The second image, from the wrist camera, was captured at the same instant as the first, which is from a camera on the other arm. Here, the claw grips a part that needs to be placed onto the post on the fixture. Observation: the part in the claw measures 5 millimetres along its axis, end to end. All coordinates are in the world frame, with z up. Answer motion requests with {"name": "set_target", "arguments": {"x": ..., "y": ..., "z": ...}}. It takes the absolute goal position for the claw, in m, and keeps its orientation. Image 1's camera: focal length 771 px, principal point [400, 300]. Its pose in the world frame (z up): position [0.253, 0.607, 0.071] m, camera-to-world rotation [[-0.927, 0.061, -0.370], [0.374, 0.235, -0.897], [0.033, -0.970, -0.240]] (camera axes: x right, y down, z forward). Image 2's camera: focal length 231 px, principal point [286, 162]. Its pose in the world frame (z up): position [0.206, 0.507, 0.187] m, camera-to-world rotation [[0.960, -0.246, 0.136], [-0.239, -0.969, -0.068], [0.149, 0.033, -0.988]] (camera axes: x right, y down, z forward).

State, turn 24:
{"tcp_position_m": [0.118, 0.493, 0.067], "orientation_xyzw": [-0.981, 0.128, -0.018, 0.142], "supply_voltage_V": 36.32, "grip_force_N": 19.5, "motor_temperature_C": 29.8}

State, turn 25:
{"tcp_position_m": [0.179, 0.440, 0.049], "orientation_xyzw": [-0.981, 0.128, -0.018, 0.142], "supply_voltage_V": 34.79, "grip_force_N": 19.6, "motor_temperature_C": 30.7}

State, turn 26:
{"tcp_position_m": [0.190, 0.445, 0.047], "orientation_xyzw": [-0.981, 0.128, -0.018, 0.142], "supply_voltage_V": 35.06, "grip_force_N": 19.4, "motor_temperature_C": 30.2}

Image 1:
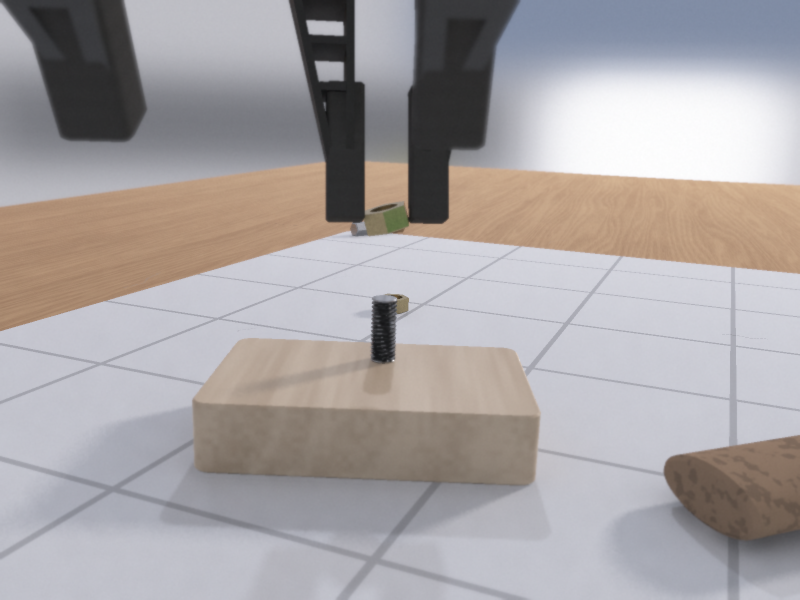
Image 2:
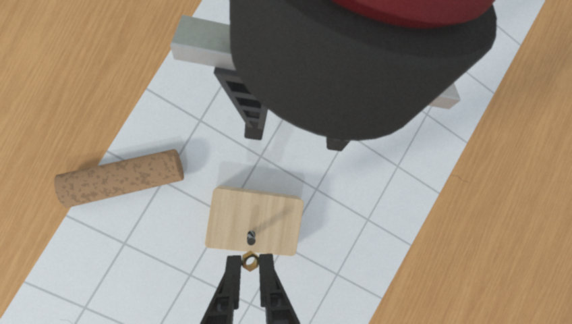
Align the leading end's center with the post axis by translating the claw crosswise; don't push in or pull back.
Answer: {"name": "set_target", "arguments": {"x": 0.193, "y": 0.450, "z": 0.047}}

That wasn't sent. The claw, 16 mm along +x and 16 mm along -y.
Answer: {"name": "set_target", "arguments": {"x": 0.206, "y": 0.429, "z": 0.047}}

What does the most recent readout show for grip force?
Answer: 19.4 N

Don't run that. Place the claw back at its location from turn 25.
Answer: {"name": "set_target", "arguments": {"x": 0.179, "y": 0.440, "z": 0.049}}
